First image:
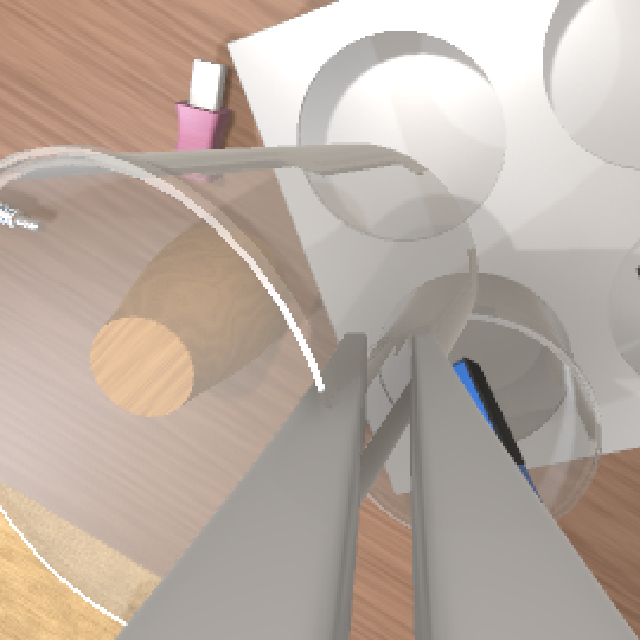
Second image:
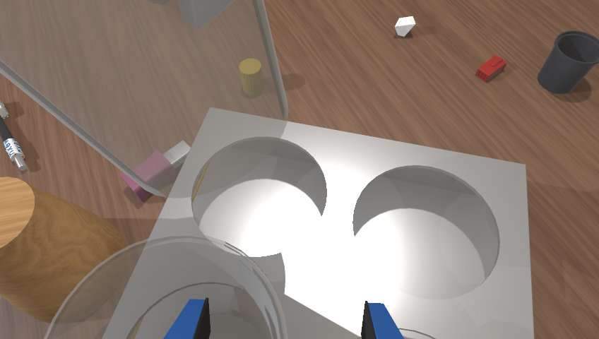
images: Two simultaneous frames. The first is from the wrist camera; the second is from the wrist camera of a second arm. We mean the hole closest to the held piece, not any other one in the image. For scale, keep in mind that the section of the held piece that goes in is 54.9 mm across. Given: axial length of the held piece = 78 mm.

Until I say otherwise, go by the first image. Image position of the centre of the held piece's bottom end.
[365, 261]
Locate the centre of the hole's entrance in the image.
[399, 140]
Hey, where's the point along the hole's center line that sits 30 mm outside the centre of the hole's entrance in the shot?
[385, 155]
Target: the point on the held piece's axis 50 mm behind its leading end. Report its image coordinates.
[233, 341]
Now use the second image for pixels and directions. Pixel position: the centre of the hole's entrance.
[259, 191]
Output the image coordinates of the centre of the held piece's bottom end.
[208, 129]
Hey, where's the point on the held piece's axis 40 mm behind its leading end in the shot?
[139, 19]
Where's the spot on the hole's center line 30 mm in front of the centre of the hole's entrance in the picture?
[251, 158]
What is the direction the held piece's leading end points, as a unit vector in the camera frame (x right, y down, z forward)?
[0.27, 0.63, 0.73]
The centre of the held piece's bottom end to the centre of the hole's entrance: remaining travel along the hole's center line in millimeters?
72.4 mm
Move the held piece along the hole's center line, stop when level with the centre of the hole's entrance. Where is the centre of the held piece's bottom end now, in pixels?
[240, 221]
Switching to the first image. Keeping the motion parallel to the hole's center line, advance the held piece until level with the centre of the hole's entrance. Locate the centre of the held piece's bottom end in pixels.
[404, 195]
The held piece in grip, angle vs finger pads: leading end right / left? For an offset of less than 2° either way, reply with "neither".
Right
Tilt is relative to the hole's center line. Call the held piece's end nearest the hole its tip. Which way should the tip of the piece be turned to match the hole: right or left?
Left
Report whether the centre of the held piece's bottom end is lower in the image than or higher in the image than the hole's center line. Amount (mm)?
Lower, 17.9 mm
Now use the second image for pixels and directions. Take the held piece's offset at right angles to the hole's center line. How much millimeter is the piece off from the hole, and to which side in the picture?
12.6 mm to the left
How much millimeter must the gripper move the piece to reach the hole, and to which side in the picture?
12.6 mm to the right
